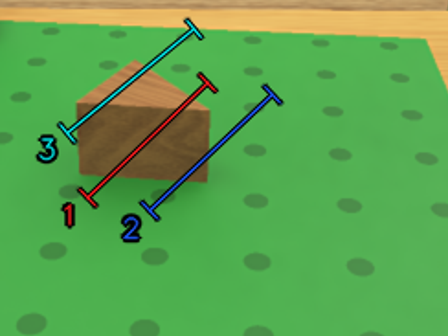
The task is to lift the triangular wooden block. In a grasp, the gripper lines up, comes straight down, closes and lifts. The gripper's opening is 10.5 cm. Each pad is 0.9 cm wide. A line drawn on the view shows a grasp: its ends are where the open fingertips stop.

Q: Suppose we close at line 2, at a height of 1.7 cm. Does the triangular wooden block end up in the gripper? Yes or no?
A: No
